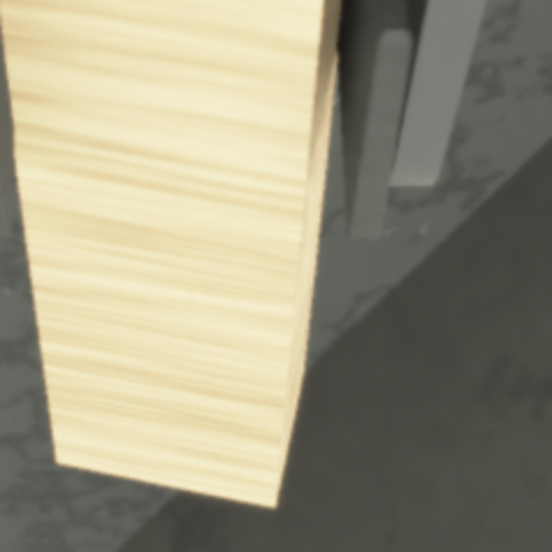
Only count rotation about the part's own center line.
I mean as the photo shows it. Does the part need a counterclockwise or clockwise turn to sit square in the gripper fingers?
Counterclockwise

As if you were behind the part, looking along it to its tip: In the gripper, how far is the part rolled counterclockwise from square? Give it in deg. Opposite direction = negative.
-13
